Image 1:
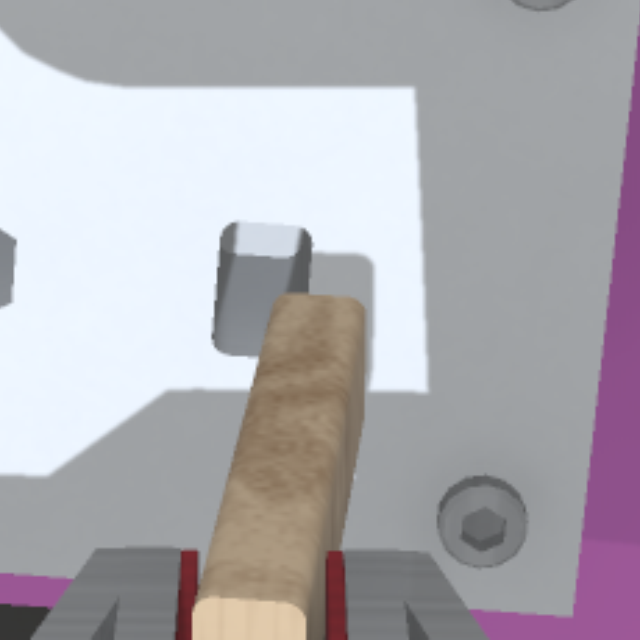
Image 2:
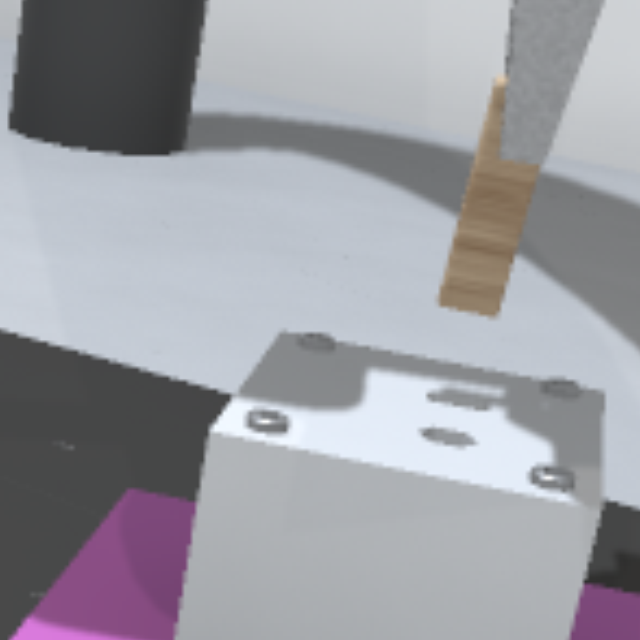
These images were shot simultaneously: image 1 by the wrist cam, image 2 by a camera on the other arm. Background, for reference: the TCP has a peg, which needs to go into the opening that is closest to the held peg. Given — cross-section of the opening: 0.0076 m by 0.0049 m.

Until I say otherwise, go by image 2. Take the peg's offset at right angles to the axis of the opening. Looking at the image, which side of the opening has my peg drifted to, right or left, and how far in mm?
Left, 1 mm
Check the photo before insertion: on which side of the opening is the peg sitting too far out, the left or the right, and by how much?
The left, 1 mm
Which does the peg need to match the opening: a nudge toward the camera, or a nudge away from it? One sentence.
It needs a nudge toward the camera.
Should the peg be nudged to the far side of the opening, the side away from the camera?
No
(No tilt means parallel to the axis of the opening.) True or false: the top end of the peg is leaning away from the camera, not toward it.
False
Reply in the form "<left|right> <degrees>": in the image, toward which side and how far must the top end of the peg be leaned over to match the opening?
left 2.8
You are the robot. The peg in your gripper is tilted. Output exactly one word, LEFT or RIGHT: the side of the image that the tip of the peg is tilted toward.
LEFT
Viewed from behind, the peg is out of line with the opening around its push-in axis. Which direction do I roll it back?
Clockwise
